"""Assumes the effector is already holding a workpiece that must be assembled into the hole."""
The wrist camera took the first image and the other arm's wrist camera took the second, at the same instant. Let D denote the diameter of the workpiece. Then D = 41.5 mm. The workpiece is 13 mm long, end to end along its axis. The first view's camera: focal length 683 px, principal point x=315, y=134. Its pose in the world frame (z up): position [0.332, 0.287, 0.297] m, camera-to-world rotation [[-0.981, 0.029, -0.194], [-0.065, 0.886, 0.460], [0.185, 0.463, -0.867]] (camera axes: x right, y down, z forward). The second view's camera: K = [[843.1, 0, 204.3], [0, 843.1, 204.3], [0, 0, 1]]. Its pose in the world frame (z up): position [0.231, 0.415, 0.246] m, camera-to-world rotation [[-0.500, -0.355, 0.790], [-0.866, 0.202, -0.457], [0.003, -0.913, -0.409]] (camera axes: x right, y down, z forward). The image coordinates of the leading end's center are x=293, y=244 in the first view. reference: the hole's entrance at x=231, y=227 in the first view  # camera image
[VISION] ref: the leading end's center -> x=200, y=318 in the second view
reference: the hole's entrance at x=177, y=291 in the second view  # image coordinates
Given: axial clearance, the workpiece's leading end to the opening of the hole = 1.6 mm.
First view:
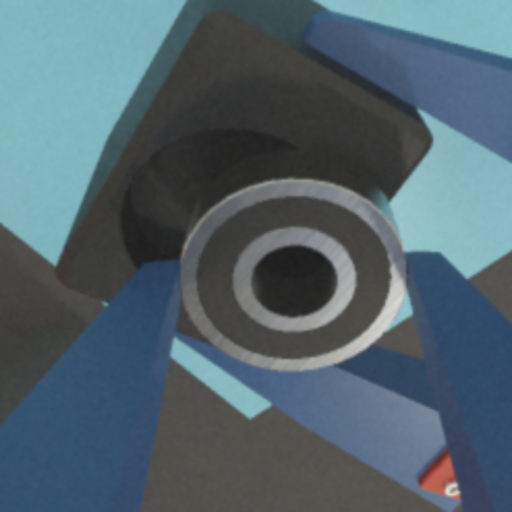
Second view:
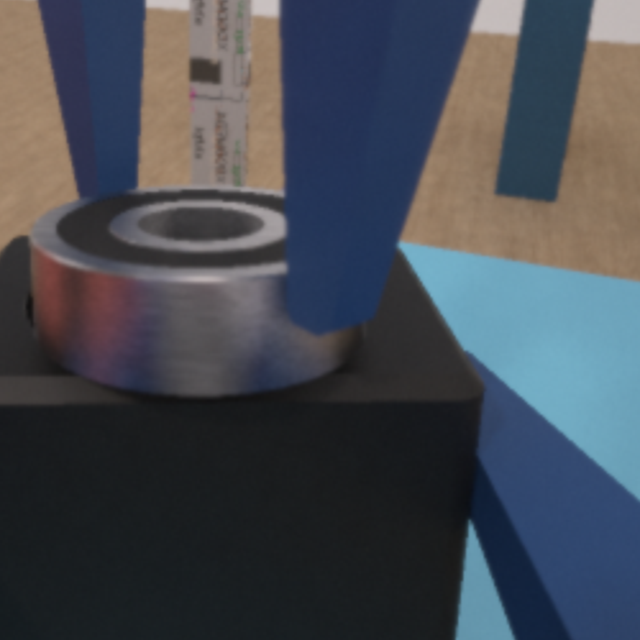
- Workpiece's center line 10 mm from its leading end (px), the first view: x=294, y=273
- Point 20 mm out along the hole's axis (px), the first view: x=230, y=291
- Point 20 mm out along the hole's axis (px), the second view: x=174, y=154
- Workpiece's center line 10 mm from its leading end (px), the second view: x=200, y=243
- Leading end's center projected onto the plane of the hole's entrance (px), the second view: x=200, y=330
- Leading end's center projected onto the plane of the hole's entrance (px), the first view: x=292, y=239
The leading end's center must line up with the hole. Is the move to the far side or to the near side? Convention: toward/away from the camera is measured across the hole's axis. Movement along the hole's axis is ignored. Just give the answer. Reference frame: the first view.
Near side
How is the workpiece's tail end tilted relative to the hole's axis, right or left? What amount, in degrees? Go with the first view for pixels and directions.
Left, 3°
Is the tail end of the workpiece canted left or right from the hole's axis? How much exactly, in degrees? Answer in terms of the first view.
Left, 3°
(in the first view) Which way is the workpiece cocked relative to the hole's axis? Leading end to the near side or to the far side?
Far side
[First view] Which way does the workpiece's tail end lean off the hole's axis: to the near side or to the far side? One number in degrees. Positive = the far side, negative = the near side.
-3
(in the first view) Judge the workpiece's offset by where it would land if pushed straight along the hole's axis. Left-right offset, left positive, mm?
-11.9 mm
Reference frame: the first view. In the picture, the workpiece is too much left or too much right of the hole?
Too much right
